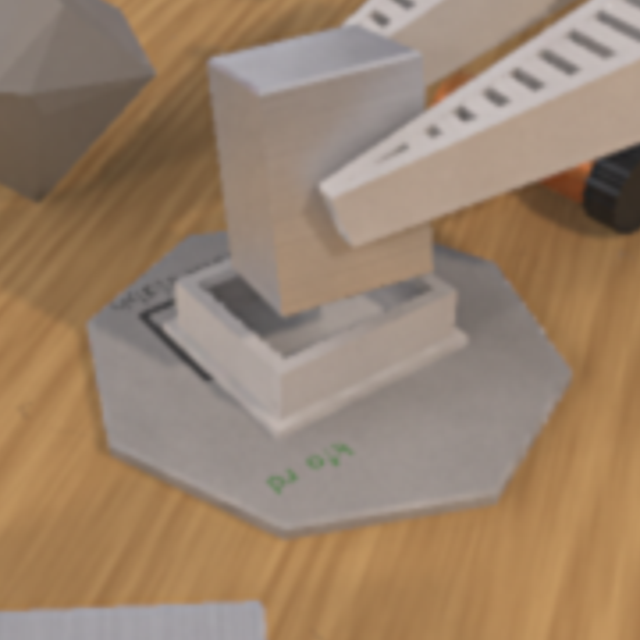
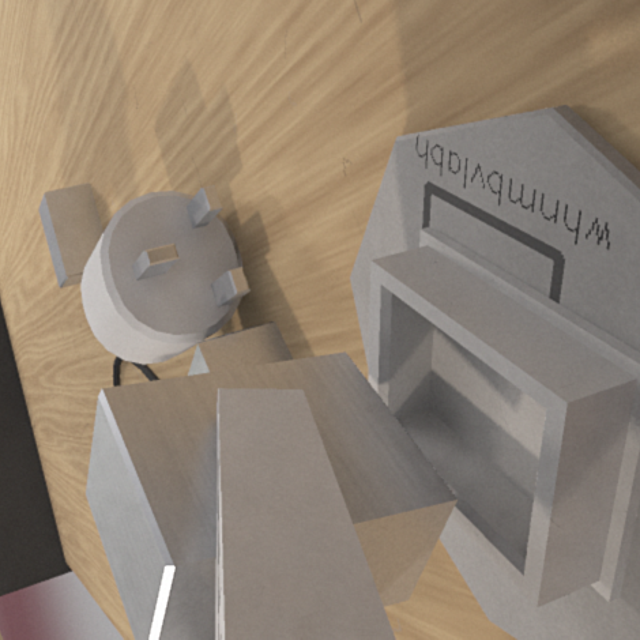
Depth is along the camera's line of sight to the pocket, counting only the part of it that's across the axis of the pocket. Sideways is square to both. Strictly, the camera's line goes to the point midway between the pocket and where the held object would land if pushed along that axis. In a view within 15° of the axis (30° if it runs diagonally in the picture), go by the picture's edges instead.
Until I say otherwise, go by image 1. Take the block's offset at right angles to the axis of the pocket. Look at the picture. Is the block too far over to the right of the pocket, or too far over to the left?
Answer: right
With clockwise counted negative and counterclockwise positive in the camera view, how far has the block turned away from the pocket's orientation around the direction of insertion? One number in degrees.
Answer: -11.3°
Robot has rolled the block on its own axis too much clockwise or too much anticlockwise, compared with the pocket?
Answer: clockwise
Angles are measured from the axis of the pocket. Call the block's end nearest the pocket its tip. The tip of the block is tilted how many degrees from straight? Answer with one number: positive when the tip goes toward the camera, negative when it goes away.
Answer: +7.6°
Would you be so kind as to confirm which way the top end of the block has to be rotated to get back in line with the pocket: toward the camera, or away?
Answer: Toward
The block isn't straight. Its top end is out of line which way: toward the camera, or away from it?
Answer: away
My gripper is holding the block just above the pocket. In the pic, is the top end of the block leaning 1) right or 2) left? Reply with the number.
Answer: 2
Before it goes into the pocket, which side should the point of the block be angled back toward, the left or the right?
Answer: It should be angled back toward the left.
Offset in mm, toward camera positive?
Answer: 8 mm
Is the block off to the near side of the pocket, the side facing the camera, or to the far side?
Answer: near
